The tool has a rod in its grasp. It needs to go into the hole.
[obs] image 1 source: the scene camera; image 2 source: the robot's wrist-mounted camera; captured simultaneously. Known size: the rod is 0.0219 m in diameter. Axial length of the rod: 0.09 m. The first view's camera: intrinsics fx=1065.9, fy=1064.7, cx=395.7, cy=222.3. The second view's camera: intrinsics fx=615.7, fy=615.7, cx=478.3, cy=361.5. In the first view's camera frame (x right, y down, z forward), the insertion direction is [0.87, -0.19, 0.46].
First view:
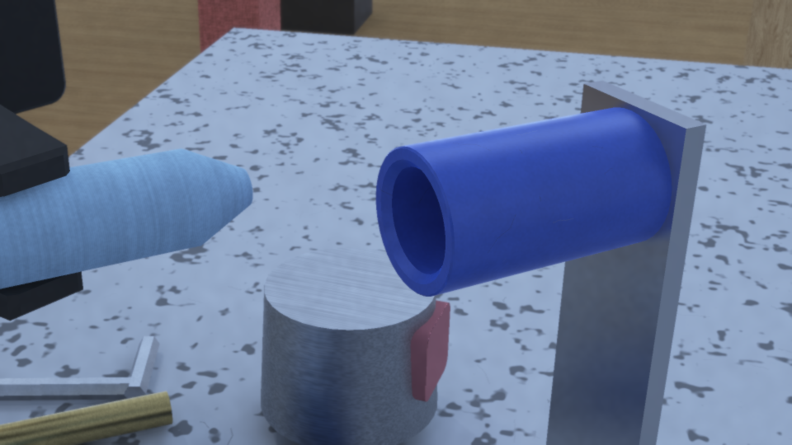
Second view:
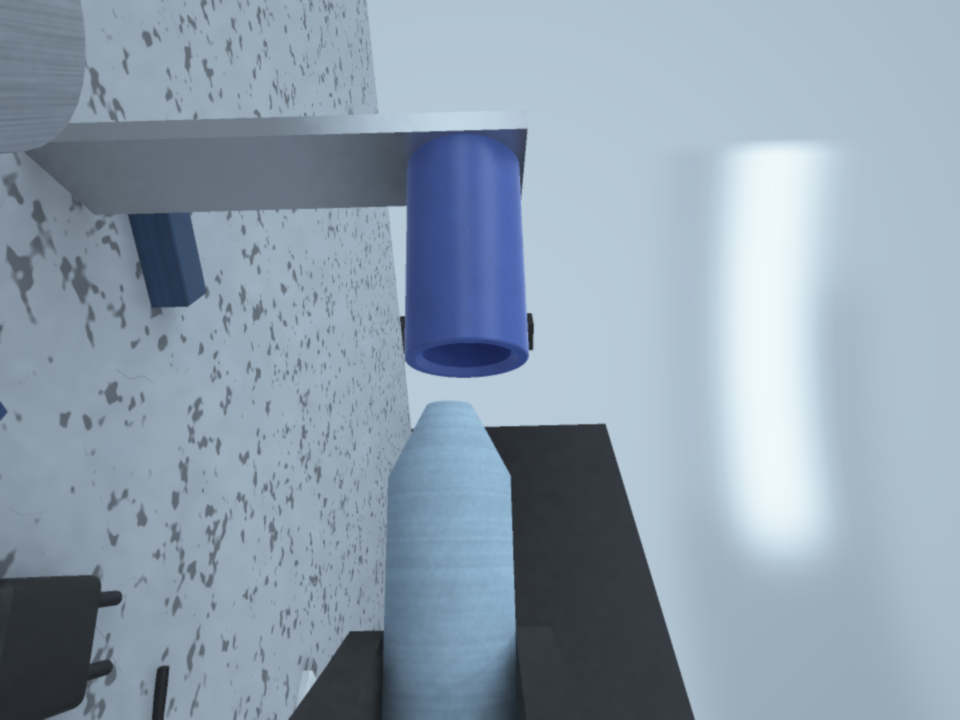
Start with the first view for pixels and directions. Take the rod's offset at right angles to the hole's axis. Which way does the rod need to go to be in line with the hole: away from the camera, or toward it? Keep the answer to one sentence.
It needs to go toward the camera.
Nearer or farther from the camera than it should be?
farther
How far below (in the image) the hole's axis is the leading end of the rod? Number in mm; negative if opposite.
-14.6
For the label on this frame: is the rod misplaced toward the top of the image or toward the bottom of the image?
Top
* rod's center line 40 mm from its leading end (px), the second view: [450, 640]
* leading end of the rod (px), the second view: [449, 406]
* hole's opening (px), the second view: [466, 360]
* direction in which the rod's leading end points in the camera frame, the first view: [0.87, -0.19, 0.46]
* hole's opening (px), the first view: [411, 222]
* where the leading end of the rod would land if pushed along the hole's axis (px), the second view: [448, 300]
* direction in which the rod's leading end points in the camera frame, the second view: [-0.02, -0.95, 0.31]
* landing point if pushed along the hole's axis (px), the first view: [330, 170]
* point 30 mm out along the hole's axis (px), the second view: [469, 479]
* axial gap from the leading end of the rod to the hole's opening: 21.4 mm
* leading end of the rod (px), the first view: [245, 186]
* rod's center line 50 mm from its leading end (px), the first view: [17, 230]
